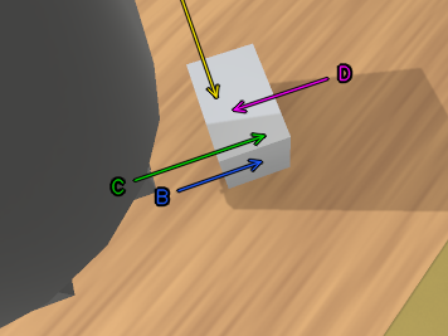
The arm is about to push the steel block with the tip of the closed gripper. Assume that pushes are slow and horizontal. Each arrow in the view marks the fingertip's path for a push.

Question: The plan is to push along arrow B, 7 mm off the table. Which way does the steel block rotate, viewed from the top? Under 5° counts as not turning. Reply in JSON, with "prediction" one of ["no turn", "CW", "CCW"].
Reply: {"prediction": "CCW"}
